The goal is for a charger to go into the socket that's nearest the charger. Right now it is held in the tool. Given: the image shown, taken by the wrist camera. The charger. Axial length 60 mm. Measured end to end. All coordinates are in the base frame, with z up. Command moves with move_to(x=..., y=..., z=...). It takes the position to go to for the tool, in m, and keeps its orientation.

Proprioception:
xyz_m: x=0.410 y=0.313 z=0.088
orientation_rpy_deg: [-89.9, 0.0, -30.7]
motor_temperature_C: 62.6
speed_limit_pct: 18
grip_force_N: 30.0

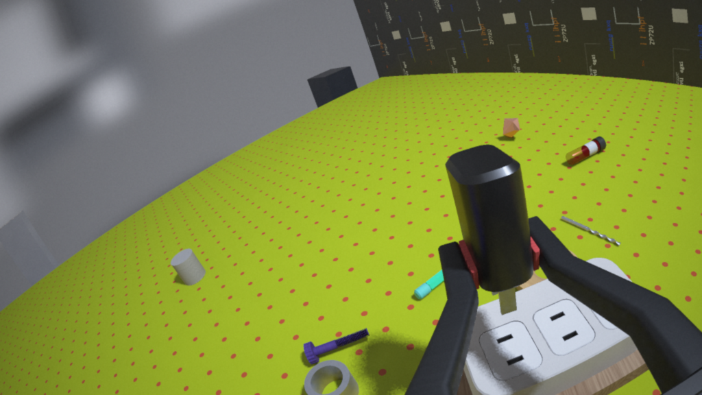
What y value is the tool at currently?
0.313 m

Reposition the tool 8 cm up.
move_to(x=0.410, y=0.313, z=0.168)

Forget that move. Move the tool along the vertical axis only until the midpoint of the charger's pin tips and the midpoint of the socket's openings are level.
move_to(x=0.410, y=0.313, z=0.062)
